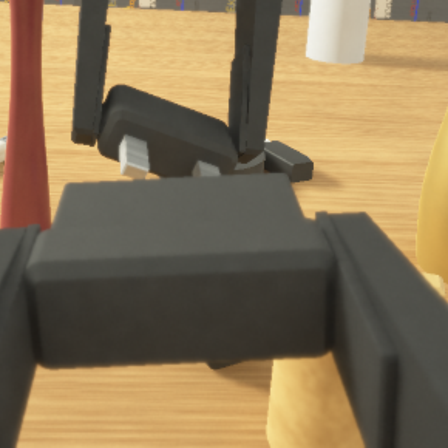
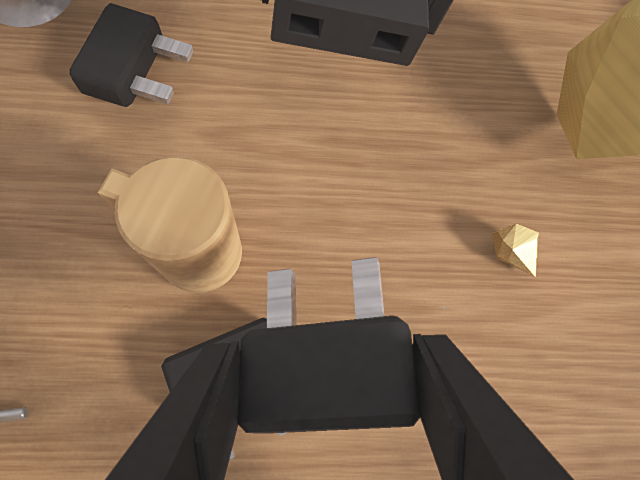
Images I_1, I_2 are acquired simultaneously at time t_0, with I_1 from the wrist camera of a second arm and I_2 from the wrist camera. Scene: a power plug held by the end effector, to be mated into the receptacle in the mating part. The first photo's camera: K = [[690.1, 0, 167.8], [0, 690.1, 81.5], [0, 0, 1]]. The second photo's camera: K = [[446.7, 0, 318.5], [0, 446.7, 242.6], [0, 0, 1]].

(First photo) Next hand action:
Swing the power plug's tail end 4 degrees right and 6 degrees away from the camera, pivoting on its leading end. Twist it 26 degrees clockwise, as seen from its tail end. Shift the power plug 20.5 mm toward the camera. Then slide it straight in.
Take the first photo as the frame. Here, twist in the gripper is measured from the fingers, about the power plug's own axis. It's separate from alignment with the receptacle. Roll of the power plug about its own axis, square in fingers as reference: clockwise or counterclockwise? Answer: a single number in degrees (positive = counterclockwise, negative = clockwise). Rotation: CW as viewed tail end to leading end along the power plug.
14
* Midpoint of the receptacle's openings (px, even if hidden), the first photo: [177, 214]
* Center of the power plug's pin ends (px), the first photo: [174, 186]
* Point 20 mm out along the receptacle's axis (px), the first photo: [175, 168]
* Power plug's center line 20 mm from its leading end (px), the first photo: [168, 149]
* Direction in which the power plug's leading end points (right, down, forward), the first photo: [0.08, 0.38, -0.92]
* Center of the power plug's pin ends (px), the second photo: [322, 266]
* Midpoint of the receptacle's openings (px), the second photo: [347, 34]
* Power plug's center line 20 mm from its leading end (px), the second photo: [326, 344]
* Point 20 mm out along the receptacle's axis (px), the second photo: [345, 100]
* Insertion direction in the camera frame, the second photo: [0.05, -0.94, 0.33]
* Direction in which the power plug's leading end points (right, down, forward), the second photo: [-0.03, -0.91, 0.42]
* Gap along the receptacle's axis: 55.3 mm
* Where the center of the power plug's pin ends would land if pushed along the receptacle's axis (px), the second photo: [331, 86]
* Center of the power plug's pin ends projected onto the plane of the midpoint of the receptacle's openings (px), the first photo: [179, 316]
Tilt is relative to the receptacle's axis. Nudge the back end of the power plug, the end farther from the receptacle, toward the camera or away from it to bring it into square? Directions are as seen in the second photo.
Away from it
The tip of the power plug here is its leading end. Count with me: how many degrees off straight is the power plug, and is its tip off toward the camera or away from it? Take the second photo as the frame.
5 degrees, away from the camera.
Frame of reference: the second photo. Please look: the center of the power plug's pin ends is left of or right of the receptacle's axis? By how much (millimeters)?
3.7 mm left
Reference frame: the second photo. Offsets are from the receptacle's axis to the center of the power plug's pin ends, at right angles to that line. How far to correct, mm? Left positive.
-3.7 mm
